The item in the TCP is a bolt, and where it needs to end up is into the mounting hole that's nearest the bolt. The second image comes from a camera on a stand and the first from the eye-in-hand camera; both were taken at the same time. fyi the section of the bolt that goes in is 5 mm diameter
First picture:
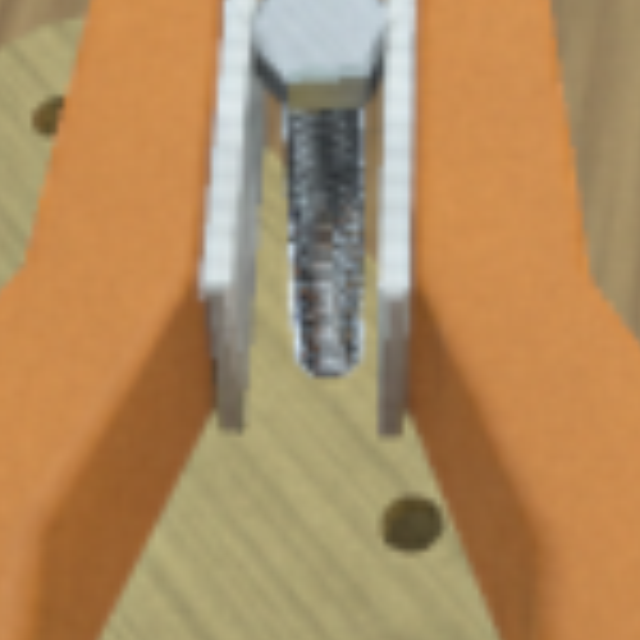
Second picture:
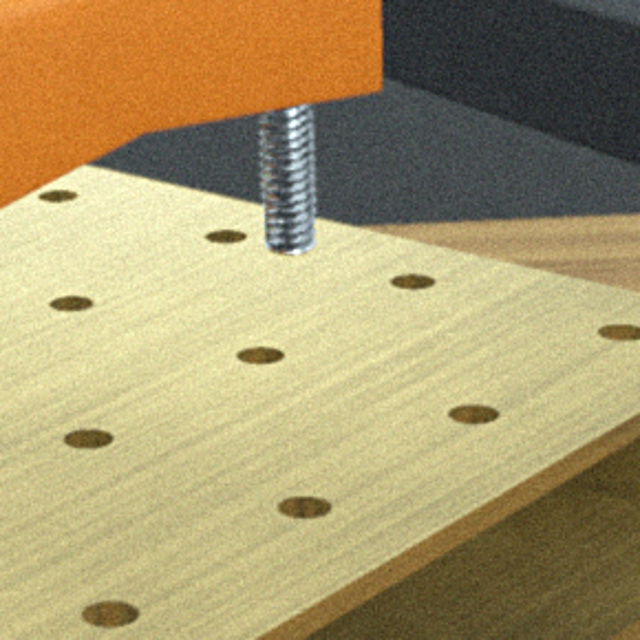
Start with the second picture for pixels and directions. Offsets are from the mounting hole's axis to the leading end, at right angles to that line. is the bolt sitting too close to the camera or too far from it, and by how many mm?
too far from the camera, 2.5 mm
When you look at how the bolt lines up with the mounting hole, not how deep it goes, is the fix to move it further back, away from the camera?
No
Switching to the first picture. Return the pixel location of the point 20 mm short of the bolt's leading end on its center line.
[324, 188]
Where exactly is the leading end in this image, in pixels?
[328, 351]
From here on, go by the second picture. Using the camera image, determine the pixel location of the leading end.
[289, 245]
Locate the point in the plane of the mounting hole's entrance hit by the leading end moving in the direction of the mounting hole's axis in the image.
[295, 496]
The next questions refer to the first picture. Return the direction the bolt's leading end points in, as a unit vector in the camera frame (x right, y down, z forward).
[-0.01, 0.57, 0.82]
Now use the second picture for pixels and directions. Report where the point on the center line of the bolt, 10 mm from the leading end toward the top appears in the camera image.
[287, 150]
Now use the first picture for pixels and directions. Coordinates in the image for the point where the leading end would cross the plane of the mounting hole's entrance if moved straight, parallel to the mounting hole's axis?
[379, 526]
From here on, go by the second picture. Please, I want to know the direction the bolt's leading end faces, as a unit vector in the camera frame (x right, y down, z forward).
[0.08, 0.91, 0.41]
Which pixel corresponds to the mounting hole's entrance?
[304, 507]
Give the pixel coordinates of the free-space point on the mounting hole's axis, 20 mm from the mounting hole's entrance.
[299, 311]
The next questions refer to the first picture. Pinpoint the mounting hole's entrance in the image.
[411, 524]
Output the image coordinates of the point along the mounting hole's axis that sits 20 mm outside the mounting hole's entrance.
[376, 391]
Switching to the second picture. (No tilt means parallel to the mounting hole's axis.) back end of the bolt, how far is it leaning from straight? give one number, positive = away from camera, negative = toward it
-9°
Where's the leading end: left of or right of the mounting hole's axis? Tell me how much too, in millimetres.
0.8 mm left
